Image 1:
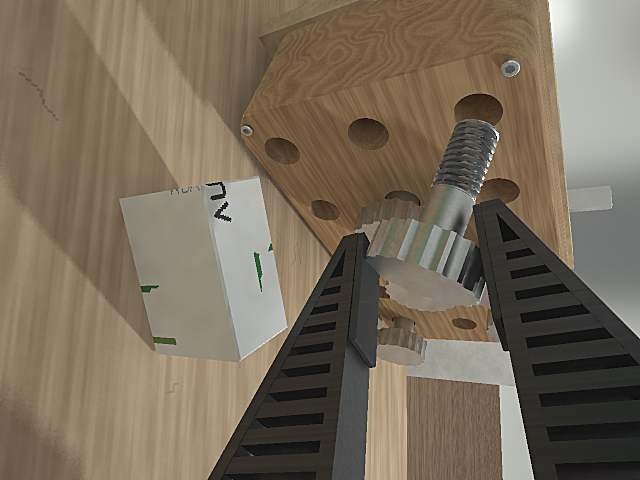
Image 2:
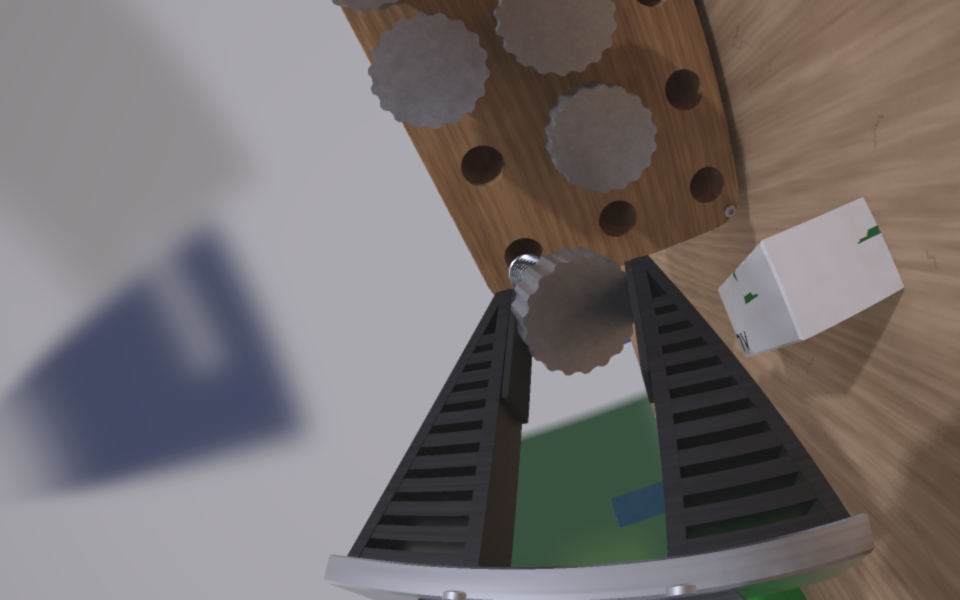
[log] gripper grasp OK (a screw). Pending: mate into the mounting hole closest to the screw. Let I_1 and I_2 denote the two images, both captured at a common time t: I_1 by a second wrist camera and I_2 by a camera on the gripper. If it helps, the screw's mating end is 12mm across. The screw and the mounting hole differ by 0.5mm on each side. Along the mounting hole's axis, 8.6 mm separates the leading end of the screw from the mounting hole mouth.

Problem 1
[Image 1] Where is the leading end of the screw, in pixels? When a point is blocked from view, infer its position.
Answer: [477, 131]
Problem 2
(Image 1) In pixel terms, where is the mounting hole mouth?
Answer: [477, 113]
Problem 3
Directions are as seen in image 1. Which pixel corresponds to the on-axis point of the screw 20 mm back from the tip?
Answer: [451, 197]
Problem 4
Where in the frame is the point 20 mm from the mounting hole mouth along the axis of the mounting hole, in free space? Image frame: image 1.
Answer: [471, 166]
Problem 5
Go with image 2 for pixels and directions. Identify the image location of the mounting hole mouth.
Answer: [524, 255]
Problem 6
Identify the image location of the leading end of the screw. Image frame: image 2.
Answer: [526, 271]
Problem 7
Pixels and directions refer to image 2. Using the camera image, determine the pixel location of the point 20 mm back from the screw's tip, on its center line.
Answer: [548, 289]
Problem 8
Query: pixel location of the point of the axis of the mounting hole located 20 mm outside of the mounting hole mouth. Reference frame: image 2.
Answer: [531, 288]
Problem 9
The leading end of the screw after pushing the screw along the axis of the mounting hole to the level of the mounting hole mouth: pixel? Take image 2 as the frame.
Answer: [523, 258]
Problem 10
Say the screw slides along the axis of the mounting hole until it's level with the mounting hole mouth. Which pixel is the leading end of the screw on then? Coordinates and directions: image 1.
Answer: [479, 110]
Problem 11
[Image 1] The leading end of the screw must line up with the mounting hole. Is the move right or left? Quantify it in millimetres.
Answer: 0.4 mm left
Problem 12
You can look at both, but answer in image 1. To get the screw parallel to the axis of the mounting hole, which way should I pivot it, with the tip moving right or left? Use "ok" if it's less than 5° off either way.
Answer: Left
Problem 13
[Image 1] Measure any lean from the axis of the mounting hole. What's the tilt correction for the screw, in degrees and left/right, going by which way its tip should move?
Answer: 13° left
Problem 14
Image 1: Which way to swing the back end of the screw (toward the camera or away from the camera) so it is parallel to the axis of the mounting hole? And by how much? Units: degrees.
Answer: 14° toward
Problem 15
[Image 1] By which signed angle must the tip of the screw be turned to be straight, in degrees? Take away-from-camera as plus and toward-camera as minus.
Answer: +14°
